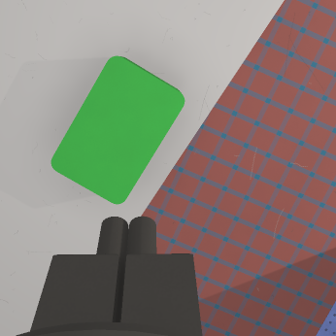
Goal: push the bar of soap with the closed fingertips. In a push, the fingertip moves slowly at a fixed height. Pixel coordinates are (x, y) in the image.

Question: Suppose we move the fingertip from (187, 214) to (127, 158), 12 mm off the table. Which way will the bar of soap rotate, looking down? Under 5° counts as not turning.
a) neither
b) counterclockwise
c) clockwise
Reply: c
